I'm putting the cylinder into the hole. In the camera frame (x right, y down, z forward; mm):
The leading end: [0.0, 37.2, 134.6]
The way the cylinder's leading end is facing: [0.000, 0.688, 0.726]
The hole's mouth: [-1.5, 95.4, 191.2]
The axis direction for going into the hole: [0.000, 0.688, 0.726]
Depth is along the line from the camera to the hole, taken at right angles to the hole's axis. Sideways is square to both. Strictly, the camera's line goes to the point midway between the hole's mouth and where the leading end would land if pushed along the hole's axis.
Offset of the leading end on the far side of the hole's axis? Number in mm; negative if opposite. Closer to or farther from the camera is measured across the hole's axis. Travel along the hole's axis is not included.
3.3
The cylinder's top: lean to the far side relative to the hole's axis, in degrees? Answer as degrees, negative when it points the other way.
0
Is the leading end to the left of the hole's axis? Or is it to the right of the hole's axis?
right
